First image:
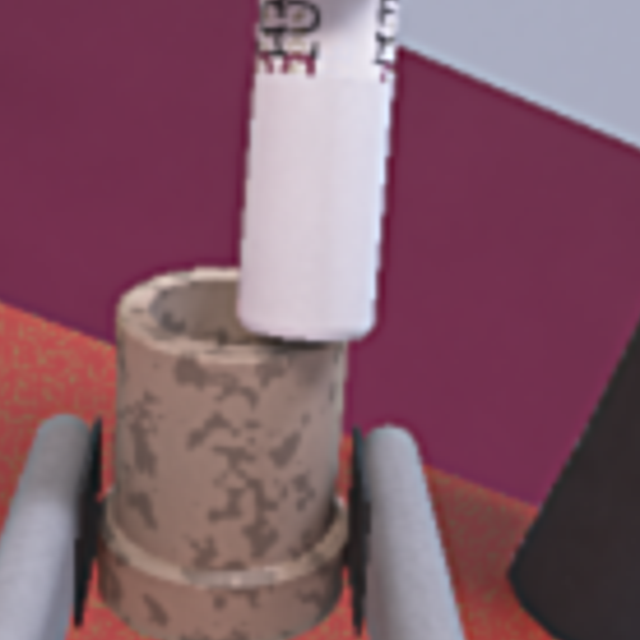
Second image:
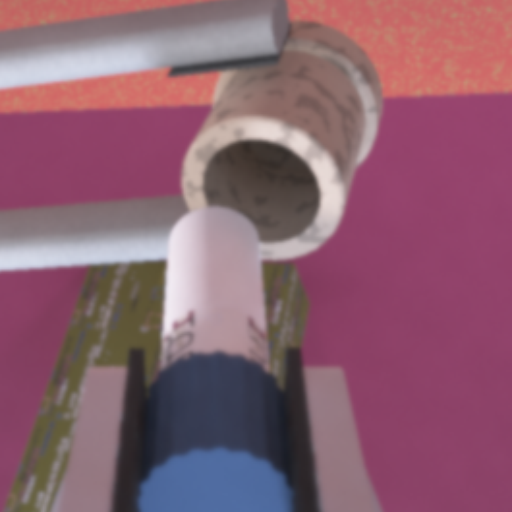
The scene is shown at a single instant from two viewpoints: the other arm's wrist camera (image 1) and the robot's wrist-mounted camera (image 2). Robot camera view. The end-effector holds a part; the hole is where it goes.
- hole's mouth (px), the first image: [233, 309]
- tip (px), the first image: [303, 329]
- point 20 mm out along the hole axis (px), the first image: [243, 105]
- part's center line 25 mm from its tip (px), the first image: [325, 49]
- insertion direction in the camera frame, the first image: [-0.06, 0.95, 0.30]
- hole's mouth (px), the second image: [260, 192]
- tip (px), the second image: [214, 241]
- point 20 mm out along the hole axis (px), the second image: [222, 282]
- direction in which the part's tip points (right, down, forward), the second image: [0.01, -0.50, 0.86]
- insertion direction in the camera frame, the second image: [0.27, -0.51, 0.82]
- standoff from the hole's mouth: 1.6 mm
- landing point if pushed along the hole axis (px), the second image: [217, 234]
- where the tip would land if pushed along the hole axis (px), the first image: [302, 345]
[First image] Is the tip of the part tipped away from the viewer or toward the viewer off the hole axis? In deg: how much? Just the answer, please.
toward, 15°
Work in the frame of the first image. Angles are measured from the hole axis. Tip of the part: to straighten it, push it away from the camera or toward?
Away
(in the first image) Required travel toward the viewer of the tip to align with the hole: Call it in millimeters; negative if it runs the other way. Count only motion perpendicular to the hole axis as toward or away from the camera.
-7.2
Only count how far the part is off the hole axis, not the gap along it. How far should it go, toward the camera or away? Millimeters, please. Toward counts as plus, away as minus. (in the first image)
-7.2 mm
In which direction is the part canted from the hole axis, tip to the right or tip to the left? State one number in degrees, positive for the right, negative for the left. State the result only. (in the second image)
-14
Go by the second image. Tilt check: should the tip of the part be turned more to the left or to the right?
right
